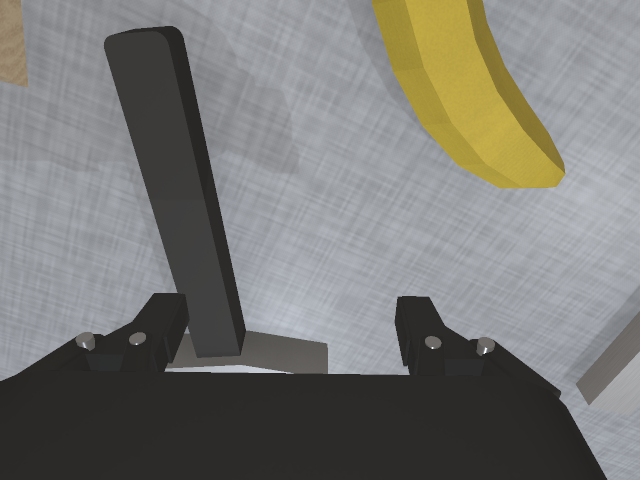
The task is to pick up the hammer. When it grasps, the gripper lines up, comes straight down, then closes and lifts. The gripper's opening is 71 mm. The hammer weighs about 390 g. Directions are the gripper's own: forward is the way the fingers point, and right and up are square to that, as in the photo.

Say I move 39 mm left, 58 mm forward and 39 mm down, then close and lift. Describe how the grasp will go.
It's held firmly, and lifts cleanly.
